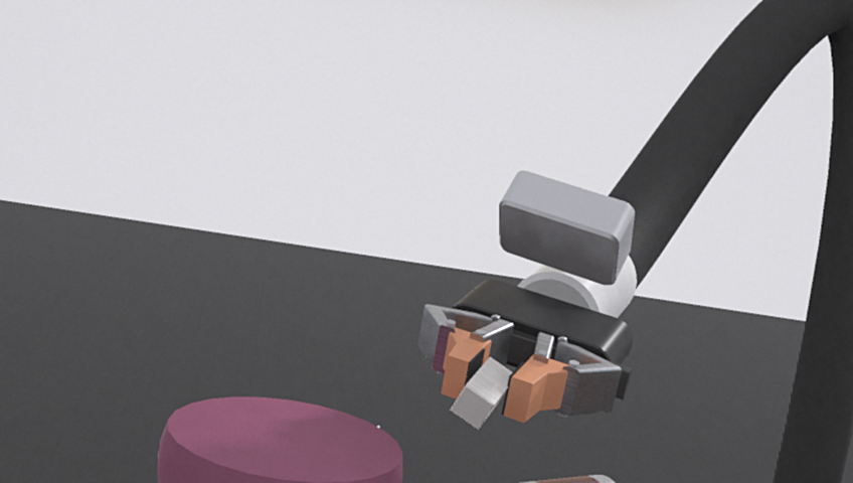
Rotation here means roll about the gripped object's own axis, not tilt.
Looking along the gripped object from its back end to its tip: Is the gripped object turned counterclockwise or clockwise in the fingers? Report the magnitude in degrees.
19° counterclockwise
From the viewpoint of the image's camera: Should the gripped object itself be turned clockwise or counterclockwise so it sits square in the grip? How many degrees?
19° counterclockwise
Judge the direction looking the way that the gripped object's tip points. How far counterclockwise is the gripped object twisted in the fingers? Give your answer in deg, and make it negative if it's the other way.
19
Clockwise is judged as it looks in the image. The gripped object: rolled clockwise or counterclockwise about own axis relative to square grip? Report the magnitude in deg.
19° clockwise
